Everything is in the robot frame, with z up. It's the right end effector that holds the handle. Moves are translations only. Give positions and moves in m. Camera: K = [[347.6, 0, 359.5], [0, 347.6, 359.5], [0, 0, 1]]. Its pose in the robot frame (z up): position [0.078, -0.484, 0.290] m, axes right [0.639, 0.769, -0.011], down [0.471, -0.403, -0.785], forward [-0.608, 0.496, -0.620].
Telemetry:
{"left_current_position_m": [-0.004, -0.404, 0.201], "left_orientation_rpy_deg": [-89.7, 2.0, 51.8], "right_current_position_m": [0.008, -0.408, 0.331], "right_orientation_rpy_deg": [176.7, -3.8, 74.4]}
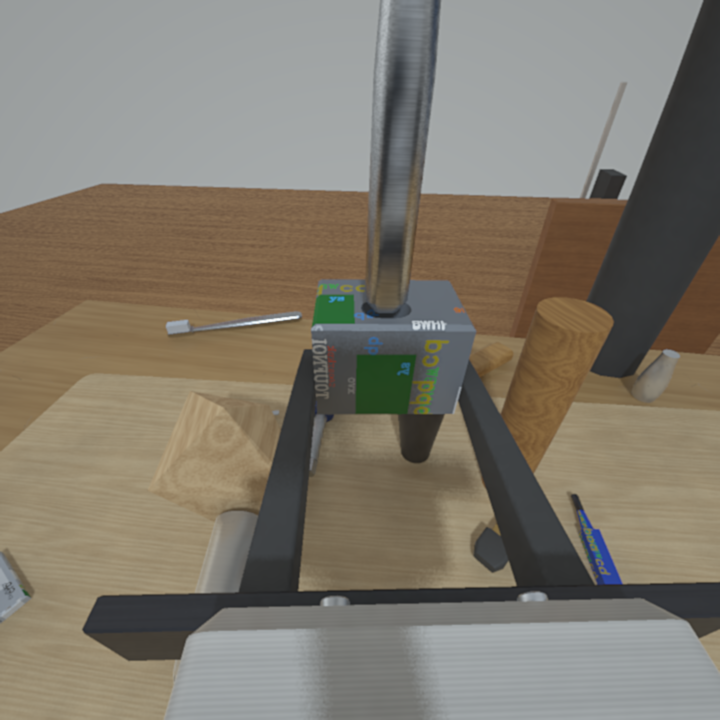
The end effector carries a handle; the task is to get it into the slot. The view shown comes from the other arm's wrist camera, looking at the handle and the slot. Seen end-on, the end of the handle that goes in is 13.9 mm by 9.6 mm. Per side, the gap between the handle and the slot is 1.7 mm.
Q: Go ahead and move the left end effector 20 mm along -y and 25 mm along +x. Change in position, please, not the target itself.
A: [0.025, -0.020, 0.000]
